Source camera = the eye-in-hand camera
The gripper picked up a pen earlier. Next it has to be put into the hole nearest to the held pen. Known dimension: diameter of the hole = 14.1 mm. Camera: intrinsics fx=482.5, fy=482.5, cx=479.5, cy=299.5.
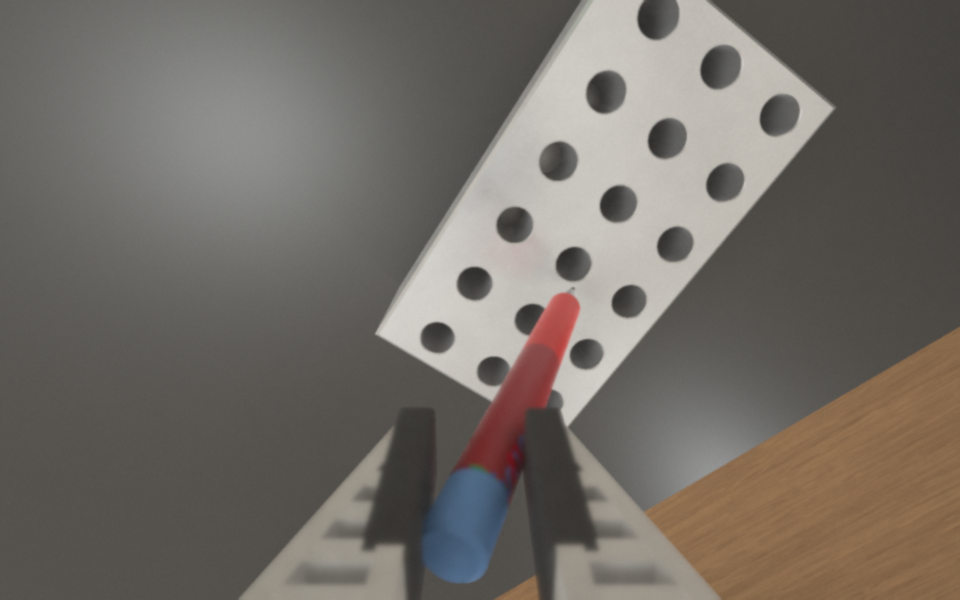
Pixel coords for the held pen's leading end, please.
(573, 288)
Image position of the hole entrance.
(573, 264)
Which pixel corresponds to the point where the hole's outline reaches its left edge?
(556, 264)
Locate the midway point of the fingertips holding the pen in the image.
(479, 441)
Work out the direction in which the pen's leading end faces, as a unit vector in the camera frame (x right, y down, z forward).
[0.31, -0.30, 0.90]
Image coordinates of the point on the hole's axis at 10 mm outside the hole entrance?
(578, 271)
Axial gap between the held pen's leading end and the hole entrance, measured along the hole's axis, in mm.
6.8 mm
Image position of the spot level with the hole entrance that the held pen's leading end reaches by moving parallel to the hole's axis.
(570, 283)
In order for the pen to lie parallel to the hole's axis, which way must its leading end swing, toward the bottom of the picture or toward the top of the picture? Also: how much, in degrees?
Up, 1 degree
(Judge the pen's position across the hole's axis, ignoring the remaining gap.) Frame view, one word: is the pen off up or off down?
down
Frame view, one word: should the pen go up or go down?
up
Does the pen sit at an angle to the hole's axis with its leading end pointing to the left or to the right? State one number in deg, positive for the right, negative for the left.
18
